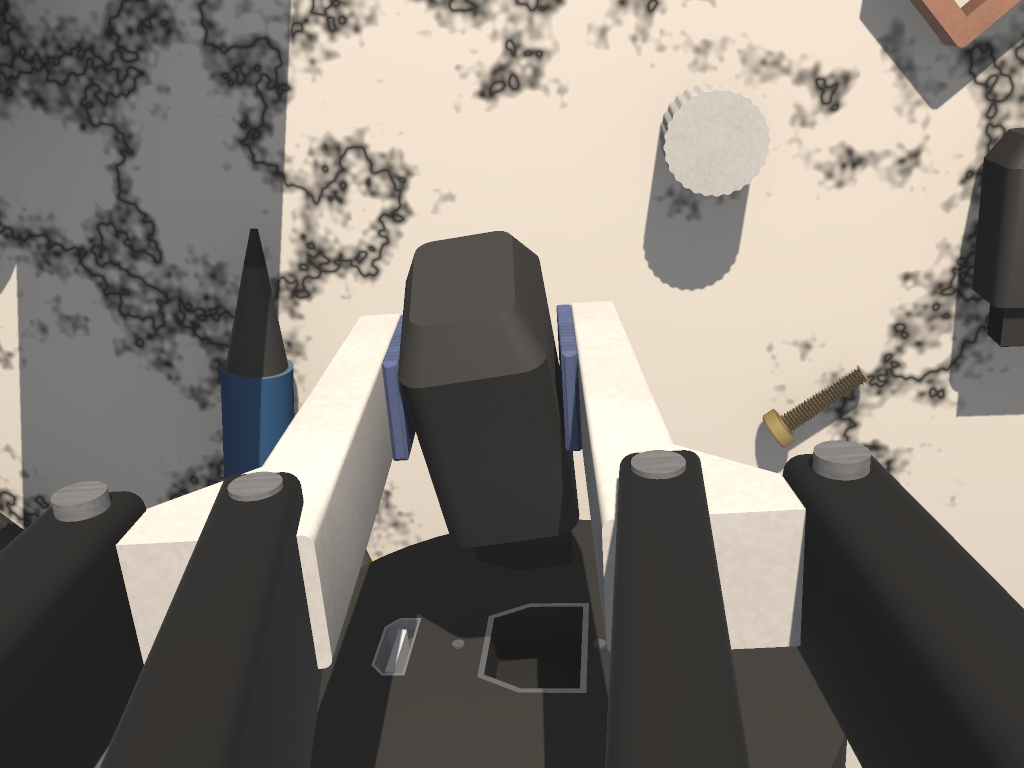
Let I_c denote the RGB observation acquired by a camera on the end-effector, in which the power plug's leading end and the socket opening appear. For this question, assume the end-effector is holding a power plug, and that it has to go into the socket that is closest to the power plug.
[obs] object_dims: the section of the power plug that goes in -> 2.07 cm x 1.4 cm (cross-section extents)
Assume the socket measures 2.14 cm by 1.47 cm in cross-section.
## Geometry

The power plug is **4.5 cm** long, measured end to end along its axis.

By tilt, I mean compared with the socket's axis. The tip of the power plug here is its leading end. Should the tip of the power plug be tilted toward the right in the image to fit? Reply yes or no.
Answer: no
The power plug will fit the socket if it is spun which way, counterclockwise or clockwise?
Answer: clockwise
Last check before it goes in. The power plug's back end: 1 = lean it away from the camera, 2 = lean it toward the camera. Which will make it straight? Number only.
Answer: 1
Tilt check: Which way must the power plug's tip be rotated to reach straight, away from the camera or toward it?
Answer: The tip must be rotated 20° toward the camera.
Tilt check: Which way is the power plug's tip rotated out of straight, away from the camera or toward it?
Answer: The tip is rotated 20° away from the camera.
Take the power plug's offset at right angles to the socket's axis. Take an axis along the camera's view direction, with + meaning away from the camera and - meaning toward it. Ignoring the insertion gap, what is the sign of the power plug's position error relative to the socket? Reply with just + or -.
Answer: +
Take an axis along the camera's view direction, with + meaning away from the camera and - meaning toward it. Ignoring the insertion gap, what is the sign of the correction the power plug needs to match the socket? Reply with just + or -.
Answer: -
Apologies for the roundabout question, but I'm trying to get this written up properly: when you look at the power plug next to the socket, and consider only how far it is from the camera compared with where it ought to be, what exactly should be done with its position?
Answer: Move it closer to the camera
